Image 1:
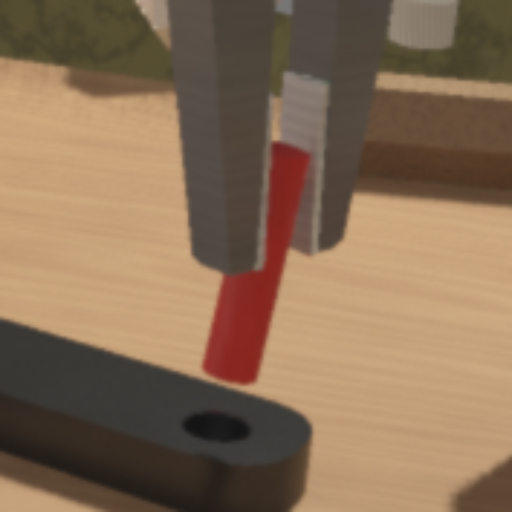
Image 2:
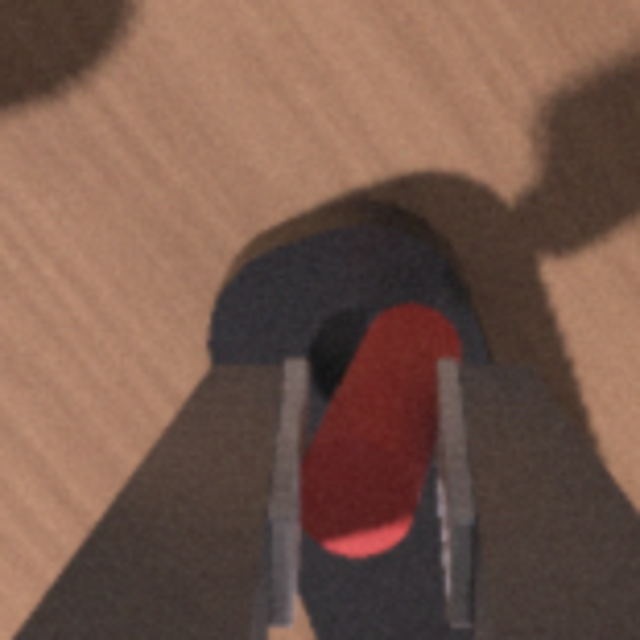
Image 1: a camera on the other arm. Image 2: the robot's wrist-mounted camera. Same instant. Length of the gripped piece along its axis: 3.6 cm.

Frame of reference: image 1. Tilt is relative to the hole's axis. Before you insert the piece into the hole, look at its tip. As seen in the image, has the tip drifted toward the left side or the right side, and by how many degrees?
The left side, 6 degrees

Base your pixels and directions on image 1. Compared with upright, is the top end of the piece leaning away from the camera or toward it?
away

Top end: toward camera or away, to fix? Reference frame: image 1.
toward

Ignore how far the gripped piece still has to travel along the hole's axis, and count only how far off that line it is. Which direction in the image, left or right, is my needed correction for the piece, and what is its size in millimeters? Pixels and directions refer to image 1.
Left, 1 mm

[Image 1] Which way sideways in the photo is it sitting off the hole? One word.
right

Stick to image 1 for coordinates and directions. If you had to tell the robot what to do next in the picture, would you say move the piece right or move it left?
I'd say move it left.

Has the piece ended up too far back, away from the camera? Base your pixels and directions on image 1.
No

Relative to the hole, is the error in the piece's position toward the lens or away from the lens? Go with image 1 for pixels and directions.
Toward the lens
